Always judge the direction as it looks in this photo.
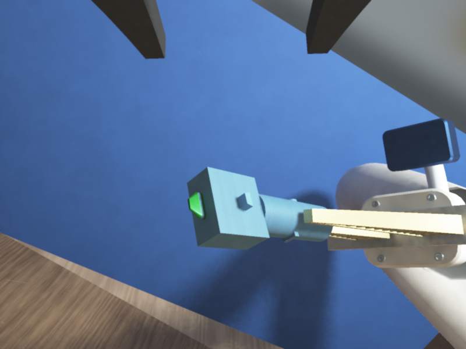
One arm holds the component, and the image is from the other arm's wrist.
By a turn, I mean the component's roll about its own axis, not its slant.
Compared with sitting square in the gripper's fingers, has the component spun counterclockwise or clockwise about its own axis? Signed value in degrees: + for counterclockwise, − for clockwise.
18
